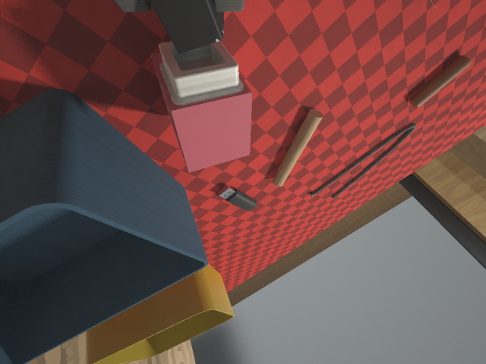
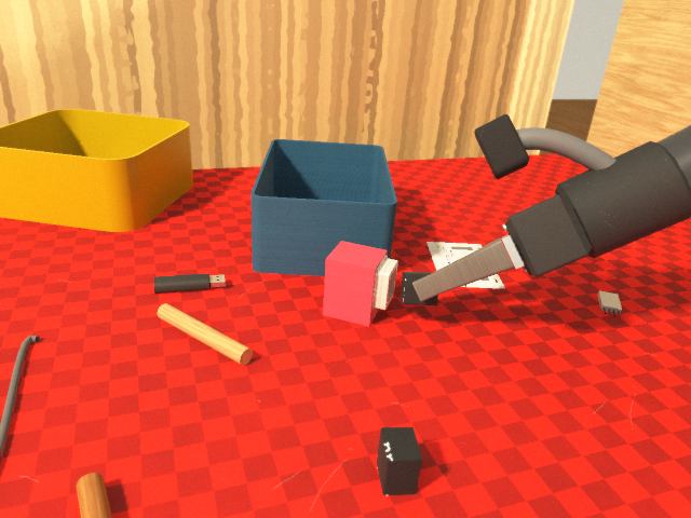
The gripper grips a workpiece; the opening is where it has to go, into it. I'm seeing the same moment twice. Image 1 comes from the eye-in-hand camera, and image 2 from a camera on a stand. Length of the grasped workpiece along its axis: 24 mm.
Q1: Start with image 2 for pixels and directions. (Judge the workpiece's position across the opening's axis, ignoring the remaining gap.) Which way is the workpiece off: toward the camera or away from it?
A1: Toward the camera, 4 mm.
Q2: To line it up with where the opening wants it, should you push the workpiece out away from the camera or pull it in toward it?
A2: Push out
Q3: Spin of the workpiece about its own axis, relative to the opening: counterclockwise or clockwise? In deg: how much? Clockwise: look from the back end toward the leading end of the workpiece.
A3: clockwise, 22.2°
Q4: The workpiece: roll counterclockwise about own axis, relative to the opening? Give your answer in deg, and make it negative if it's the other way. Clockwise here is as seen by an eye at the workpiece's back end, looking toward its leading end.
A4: -22.2
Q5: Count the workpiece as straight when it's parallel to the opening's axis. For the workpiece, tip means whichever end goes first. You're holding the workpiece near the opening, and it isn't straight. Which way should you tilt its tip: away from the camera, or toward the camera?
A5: away
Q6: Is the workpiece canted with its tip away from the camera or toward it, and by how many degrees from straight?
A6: Tip toward the camera, 16.4°
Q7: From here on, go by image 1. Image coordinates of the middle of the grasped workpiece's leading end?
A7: [202, 29]
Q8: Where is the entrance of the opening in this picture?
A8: [196, 53]
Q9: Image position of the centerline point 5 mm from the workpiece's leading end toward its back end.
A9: [195, 15]
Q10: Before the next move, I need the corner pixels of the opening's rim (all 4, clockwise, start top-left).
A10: [168, 45], [209, 38], [226, 62], [181, 71]
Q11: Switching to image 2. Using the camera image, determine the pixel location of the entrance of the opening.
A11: [391, 285]
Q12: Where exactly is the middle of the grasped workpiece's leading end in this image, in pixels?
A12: [402, 287]
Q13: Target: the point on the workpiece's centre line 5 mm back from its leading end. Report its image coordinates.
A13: [409, 287]
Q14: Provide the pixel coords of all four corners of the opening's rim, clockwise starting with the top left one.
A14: [396, 266], [393, 292], [387, 304], [390, 277]
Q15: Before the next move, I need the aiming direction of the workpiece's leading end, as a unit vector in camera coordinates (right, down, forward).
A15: [-1.00, -0.05, -0.02]
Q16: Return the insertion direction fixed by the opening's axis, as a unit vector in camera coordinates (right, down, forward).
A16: [-0.94, -0.21, 0.26]
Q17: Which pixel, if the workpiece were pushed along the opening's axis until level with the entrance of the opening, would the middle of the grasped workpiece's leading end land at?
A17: [391, 284]
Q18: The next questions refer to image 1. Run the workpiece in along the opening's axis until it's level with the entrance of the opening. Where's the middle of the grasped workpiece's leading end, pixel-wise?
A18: [205, 54]
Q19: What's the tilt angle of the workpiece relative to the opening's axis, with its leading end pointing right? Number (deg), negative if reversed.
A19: 18.5
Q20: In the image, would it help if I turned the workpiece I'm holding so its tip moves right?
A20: No
